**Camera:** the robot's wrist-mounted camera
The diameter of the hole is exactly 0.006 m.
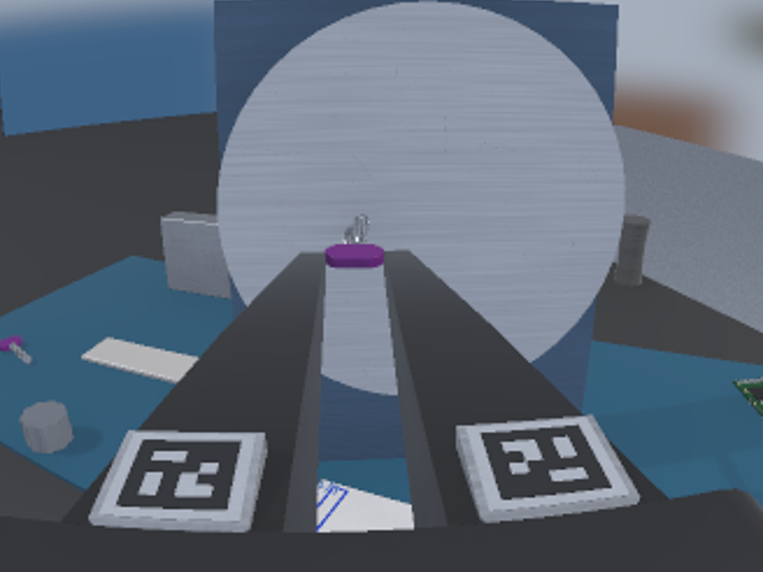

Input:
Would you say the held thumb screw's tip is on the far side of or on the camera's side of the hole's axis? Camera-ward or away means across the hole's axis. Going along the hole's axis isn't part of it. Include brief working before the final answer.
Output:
Leading end at [361, 221], hole at [353, 236]
Gap along the axis ≈ 1.2 mm
Pushed straight in, it lands at [361, 220]
Its miss has a component of 15.7 px towards the camera
Scale that way ≈ 2.99 px/mm
Offset = 15.7 / 2.99 = 5.3 mm
Answer: Camera's side

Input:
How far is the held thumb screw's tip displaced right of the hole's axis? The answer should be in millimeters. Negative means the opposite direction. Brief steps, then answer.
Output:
Leading end at [361, 221], hole at [353, 236]
Gap along the axis ≈ 1.2 mm
Pushed straight in, it lands at [361, 220]
Its miss has a component of 8.8 px right
Scale that way ≈ 3.13 px/mm
Offset = 8.8 / 3.13 = 2.8 mm
Answer: 2.8

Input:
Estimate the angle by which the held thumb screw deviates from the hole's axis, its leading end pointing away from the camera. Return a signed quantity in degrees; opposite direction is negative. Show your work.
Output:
If it were straight, the held thumb screw would be seen about 17° from end-on
It's seen about 19° from end-on
Its rear end leans 19 - 17 = 2° away from the camera, so its leading end points towards the camera
Answer: -2

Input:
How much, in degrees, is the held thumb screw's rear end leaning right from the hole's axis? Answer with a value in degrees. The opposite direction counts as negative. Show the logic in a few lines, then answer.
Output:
Leading end at [361, 221]
30 mm back along its center line: [354, 256]
If it were straight, that would be at [363, 253]
The difference has a component of 9.6 px left
At about 3.66 px/mm, that's 9.6 / 3.66 = 2.6 mm
Its rear end leans asin(2.6 / 30) = 5° that way, so its leading end points right
Answer: -5
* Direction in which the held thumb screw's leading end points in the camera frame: [-0.02, -0.34, 0.94]
